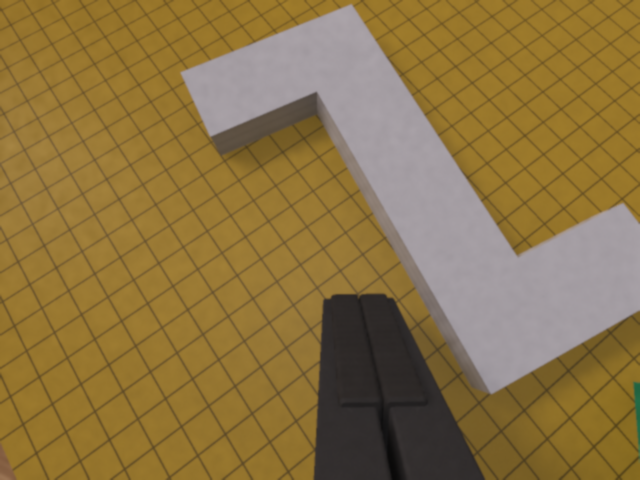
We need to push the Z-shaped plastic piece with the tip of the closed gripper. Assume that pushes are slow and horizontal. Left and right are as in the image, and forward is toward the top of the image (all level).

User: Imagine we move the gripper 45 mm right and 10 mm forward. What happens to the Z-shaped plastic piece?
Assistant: It slides, and turns counterclockwise by about 20° (seen from above).
